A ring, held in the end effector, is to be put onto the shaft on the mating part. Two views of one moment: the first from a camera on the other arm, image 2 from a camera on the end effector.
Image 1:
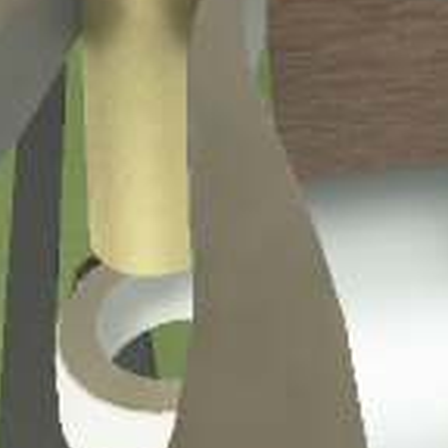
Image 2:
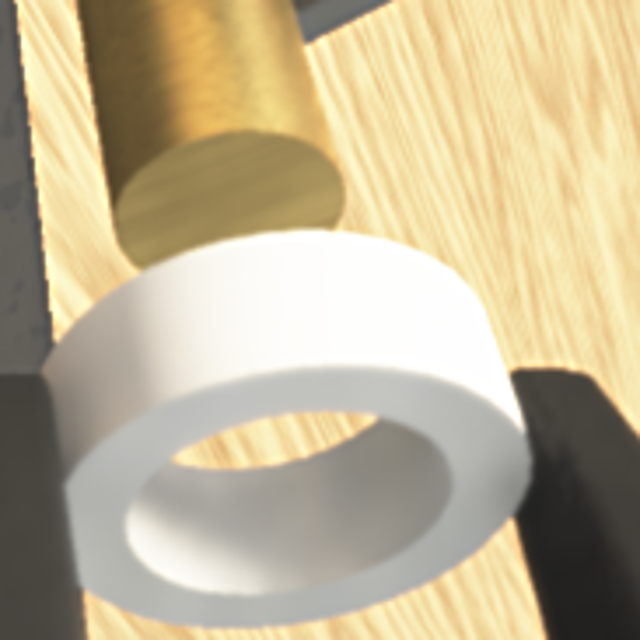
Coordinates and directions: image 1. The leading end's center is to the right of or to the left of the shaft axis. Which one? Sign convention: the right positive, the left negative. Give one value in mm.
+2.0
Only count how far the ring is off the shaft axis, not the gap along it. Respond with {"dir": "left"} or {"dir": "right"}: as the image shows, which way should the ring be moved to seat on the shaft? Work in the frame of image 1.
{"dir": "left"}
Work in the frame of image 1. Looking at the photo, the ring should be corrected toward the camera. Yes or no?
Yes
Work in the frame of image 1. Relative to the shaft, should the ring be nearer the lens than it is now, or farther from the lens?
Nearer
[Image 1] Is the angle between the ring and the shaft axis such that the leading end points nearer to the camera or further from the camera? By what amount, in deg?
0.2° further
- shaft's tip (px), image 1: (160, 226)
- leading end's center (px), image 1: (180, 311)
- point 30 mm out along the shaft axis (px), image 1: (166, 445)
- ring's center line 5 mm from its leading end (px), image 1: (181, 347)
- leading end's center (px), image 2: (259, 380)
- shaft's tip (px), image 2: (229, 213)
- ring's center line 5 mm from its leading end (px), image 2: (274, 446)
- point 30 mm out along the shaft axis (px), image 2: (321, 612)
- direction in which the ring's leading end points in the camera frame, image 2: [-0.06, -0.74, 0.67]
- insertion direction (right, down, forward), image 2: [-0.06, -0.74, 0.67]
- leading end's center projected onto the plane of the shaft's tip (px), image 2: (226, 235)
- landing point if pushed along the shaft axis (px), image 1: (178, 219)
